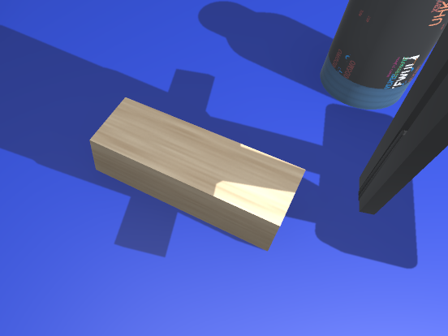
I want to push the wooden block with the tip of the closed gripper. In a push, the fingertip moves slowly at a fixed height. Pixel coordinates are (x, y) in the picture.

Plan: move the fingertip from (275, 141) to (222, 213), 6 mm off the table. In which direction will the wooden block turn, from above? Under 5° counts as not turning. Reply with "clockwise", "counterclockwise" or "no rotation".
clockwise
